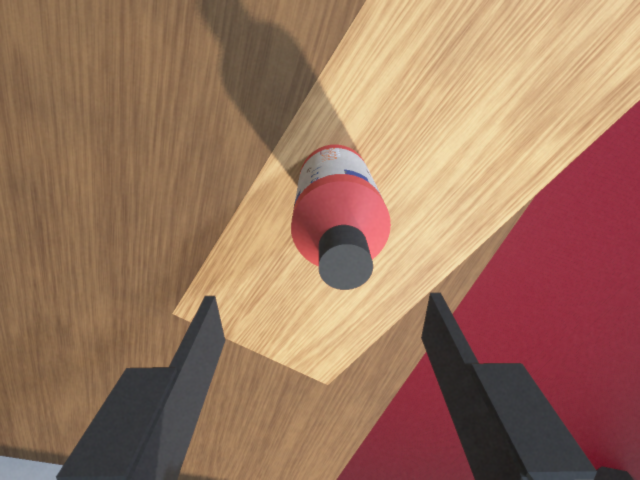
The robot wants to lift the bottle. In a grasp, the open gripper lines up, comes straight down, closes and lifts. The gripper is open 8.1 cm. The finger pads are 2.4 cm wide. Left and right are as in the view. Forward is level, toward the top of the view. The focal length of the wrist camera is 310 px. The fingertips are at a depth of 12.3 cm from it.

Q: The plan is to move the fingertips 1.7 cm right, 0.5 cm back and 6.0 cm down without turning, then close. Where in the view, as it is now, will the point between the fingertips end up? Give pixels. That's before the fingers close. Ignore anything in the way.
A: [351, 250]

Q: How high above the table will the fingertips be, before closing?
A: 12.3 cm

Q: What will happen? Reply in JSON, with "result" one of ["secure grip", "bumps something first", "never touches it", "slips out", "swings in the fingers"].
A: {"result": "secure grip"}

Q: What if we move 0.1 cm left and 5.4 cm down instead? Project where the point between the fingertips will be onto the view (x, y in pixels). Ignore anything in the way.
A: [319, 247]

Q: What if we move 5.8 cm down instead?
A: [321, 244]

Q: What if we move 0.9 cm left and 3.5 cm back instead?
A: [301, 374]

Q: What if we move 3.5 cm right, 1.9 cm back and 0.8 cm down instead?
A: [399, 335]
